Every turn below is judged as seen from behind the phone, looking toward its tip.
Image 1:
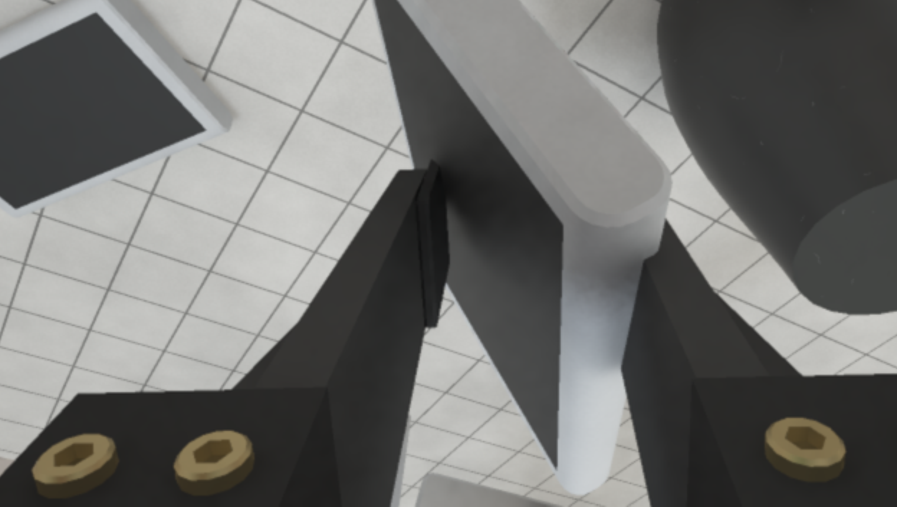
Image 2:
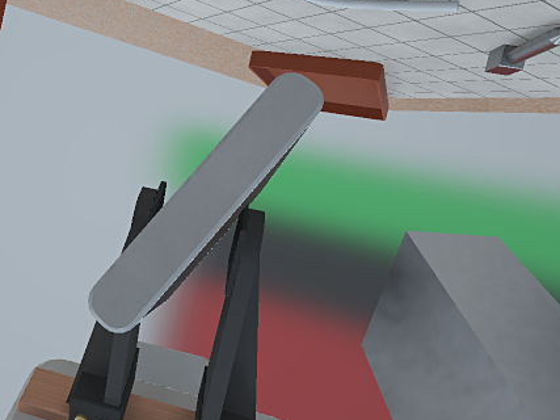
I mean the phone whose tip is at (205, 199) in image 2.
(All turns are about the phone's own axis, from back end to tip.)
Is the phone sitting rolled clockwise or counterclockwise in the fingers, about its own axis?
Counterclockwise
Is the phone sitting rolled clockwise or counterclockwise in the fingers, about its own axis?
Counterclockwise
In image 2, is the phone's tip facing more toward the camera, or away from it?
Toward
